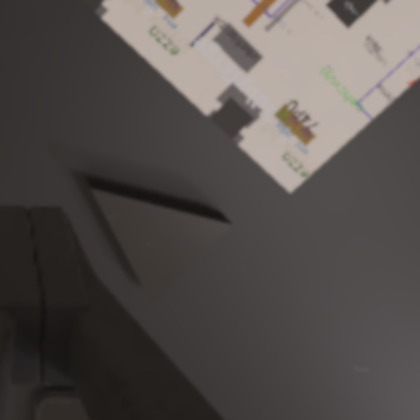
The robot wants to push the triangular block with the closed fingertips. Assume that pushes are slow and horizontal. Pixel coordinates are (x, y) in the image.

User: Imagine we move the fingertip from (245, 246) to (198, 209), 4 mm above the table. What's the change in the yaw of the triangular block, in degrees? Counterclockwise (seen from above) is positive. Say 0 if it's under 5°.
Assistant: 31
